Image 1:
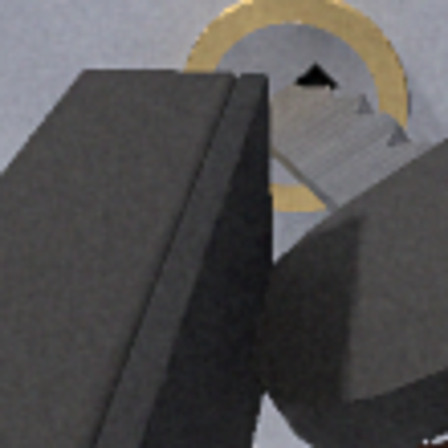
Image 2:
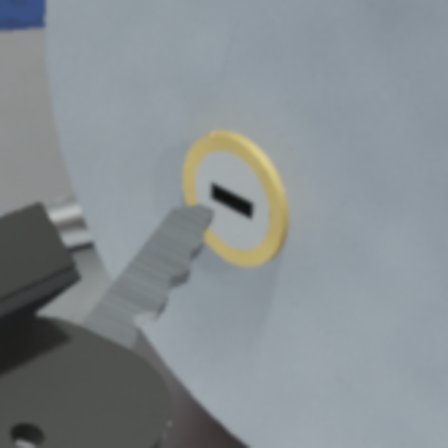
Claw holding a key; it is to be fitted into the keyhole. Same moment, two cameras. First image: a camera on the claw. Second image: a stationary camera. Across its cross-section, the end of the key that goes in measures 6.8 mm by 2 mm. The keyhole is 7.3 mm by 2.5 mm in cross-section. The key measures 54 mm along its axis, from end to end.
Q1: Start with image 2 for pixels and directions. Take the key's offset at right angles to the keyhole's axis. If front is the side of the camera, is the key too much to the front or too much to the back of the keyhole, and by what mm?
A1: Too much to the front, 2.7 mm.

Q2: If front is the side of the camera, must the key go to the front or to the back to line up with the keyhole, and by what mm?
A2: To the back, 2.7 mm.

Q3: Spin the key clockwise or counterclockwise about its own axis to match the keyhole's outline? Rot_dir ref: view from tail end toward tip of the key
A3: Counterclockwise

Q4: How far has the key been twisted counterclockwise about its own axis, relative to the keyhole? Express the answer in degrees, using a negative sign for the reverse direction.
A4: -15

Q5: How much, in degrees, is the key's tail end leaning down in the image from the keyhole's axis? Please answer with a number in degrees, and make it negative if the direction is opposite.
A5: 18

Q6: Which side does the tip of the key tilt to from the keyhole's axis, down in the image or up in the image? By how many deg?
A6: Up, 18°

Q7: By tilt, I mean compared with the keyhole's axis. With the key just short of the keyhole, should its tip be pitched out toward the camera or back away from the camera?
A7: Out toward the camera

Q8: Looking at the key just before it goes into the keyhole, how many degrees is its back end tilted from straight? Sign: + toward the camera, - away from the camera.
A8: +11°

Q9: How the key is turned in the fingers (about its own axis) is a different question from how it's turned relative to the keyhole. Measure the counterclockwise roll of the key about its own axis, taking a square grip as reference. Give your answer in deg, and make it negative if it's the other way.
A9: 30
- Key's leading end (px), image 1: [287, 101]
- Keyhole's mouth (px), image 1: [292, 105]
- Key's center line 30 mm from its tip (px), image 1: [412, 198]
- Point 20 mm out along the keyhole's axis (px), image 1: [262, 208]
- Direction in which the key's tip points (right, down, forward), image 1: [-0.41, -0.17, 0.90]
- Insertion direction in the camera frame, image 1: [-0.08, -0.32, 0.95]
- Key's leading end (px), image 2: [205, 213]
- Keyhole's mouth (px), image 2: [232, 200]
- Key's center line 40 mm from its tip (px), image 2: [60, 399]
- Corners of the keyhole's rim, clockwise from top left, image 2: [211, 181], [253, 202], [253, 220], [210, 199]
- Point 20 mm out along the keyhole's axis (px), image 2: [115, 255]
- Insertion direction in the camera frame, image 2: [0.73, -0.36, 0.58]
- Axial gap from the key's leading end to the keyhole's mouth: 6.8 mm
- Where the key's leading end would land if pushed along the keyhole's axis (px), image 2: [245, 194]
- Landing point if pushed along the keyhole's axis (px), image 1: [297, 71]
